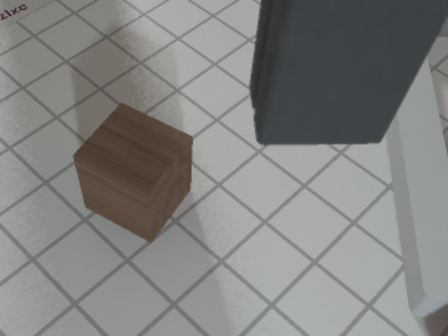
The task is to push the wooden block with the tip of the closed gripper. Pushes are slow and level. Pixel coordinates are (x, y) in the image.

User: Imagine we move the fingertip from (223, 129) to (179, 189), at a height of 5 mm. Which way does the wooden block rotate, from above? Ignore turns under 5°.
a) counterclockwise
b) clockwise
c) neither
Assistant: b

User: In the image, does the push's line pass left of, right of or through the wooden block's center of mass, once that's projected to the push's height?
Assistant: Right of it

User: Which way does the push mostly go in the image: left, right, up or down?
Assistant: down
